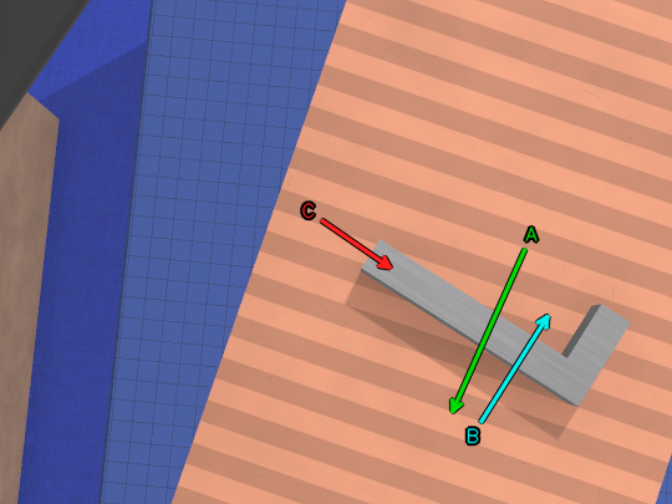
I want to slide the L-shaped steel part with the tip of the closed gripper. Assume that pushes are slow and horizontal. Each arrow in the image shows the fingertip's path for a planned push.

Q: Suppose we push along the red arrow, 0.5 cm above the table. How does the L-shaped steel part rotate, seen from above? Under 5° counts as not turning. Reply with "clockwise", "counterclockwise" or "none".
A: none
